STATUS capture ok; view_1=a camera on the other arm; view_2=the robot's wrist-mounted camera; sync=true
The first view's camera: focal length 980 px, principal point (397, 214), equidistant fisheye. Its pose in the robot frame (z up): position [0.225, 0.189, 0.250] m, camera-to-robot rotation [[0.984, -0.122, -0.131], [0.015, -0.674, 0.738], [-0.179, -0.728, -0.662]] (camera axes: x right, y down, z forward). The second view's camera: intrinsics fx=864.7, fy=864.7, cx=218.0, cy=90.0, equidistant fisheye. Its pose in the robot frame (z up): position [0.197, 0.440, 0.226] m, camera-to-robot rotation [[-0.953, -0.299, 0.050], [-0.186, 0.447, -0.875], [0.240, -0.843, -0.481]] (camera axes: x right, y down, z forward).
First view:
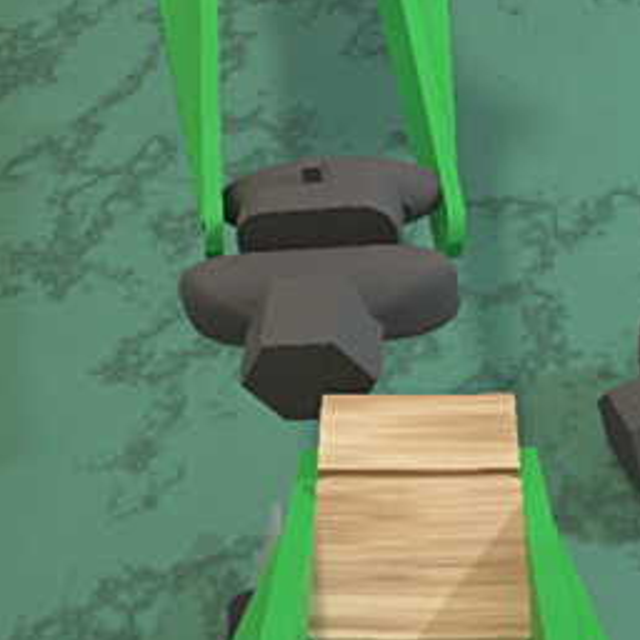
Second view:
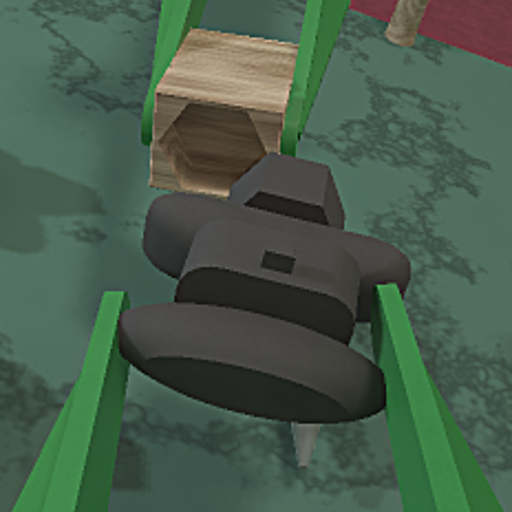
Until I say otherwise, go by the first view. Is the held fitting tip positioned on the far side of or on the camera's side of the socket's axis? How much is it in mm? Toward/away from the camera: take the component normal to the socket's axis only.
2.5 mm to the far side
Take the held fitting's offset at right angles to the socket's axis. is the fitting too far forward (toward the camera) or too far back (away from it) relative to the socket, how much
too far back, 2.5 mm
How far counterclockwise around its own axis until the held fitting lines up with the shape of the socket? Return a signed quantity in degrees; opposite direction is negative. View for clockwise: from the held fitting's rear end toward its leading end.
+5
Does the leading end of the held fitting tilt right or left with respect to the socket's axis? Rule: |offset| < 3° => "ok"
ok
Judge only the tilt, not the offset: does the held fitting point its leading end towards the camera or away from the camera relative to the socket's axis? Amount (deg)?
3° towards
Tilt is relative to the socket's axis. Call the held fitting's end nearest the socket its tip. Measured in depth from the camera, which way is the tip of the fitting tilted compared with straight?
Toward the camera
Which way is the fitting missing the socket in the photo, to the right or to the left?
It's missing it to the left.
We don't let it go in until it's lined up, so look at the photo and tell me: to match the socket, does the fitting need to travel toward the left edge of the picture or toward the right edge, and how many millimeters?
Toward the right edge, 18.3 mm
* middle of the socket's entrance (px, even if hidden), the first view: (418, 438)
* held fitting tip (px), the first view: (308, 384)
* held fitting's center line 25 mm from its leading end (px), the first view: (319, 279)
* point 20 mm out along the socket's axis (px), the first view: (417, 340)
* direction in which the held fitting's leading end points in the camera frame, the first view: [-0.02, 0.66, -0.75]
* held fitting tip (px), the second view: (289, 197)
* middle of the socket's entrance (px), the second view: (213, 151)
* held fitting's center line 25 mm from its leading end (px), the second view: (272, 273)
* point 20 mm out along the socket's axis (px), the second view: (195, 198)
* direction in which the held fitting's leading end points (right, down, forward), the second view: [0.19, -0.47, 0.86]
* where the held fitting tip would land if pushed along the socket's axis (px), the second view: (294, 169)
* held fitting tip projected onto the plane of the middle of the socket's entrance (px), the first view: (304, 442)
